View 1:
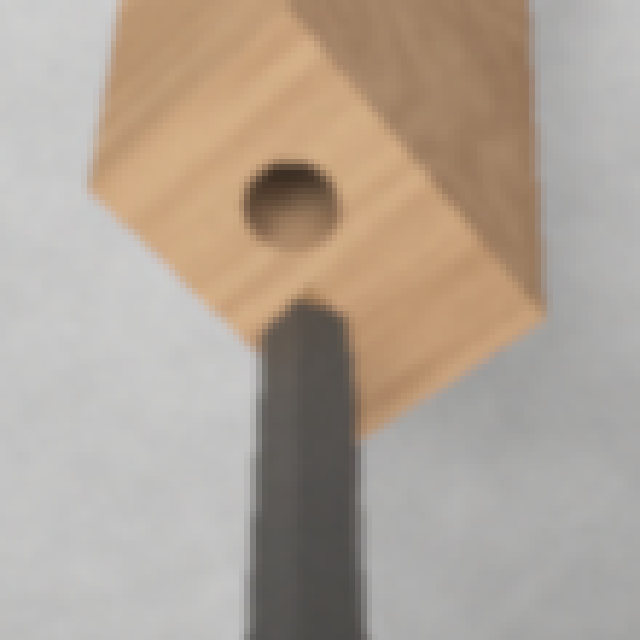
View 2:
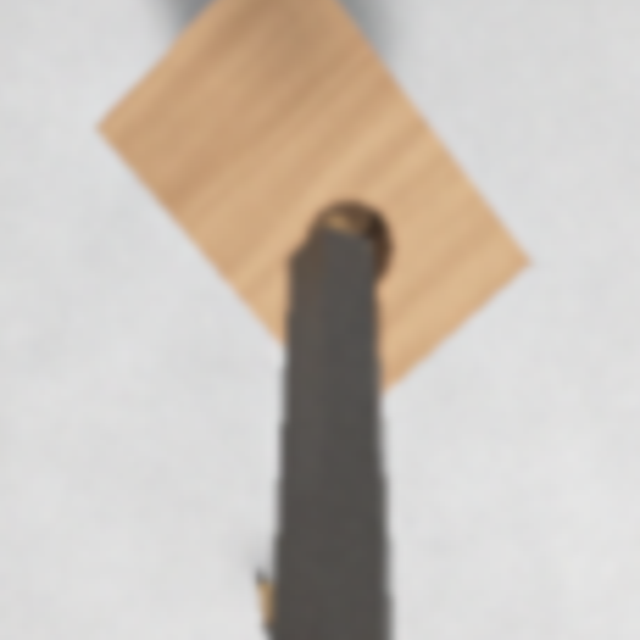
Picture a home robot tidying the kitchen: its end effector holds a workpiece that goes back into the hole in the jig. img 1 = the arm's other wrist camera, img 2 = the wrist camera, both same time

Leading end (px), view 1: [308, 289]
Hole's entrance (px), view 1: [292, 207]
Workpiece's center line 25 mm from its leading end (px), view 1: [308, 417]
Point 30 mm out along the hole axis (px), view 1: [275, 441]
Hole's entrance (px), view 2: [348, 249]
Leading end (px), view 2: [333, 216]
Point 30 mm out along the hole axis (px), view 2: [365, 299]
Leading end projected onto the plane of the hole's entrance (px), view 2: [331, 209]
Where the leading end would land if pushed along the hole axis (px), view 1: [310, 244]

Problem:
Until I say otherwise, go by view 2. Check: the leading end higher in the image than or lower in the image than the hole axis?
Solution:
Higher

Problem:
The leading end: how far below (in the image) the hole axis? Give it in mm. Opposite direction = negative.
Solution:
-3.6

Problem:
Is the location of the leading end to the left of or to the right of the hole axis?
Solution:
Left

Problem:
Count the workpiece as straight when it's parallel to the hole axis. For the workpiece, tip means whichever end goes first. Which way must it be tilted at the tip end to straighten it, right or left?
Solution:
left

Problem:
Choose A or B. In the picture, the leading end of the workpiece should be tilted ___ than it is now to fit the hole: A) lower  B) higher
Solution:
A

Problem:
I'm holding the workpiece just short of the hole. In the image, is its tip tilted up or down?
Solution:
Up
